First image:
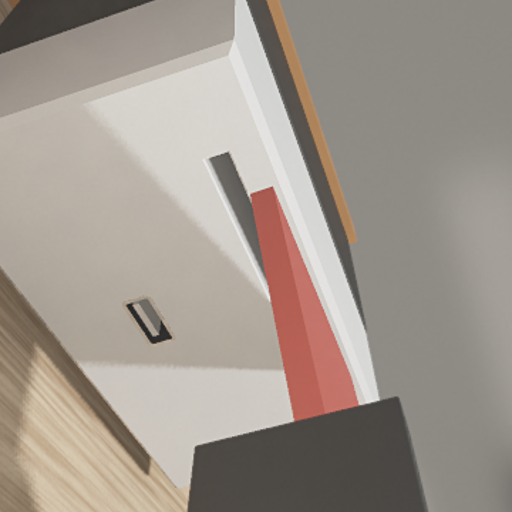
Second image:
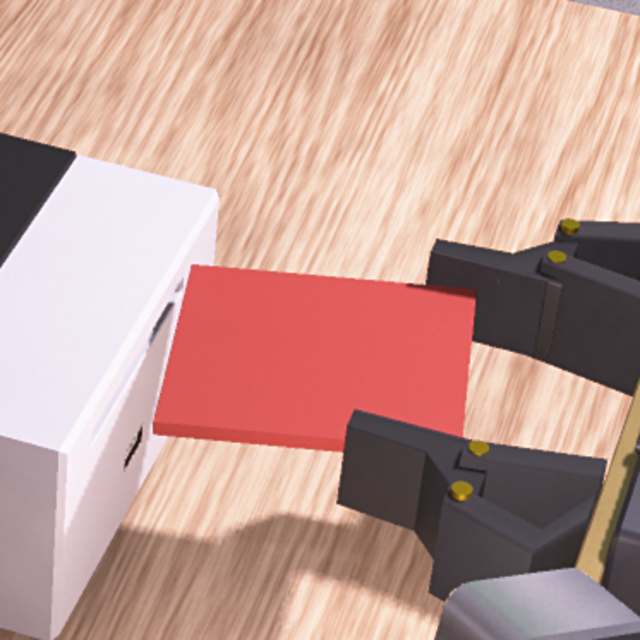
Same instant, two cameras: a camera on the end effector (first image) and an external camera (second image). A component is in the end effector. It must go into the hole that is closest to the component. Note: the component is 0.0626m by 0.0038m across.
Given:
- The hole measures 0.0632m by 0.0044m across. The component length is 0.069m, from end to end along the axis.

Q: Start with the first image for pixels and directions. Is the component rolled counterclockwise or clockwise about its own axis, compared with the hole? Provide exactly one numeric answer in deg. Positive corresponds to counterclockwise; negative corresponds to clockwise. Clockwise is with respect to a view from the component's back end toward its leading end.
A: -1
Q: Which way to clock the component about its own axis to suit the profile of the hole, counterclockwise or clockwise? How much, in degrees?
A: 1 deg counterclockwise
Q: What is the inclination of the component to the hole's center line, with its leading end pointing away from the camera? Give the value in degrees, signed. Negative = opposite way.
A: -10
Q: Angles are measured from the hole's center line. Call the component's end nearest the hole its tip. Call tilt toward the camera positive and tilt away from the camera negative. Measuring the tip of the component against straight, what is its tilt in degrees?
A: +10°
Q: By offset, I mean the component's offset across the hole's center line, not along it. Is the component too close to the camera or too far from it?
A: Too close
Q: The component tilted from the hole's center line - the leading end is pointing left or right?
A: left
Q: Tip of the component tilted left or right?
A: Left
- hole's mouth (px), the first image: (275, 285)
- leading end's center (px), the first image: (310, 301)
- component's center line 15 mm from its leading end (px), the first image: (325, 367)
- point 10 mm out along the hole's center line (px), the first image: (277, 319)
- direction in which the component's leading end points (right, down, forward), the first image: [-0.19, -0.74, 0.65]
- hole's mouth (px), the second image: (139, 358)
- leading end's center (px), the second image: (172, 346)
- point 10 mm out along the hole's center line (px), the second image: (179, 369)
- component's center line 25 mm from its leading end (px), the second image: (278, 355)
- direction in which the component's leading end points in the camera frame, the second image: [-0.99, -0.09, 0.08]
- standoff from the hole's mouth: 8.2 mm
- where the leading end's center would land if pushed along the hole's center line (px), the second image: (140, 337)
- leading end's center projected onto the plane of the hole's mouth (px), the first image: (306, 274)
